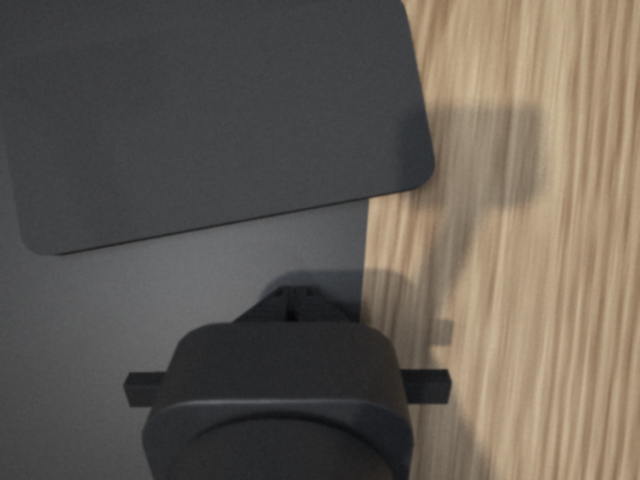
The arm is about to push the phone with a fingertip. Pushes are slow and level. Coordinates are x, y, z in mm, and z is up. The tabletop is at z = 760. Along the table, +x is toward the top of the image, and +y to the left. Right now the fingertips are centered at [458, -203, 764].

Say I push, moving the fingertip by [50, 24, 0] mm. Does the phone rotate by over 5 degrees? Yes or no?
No
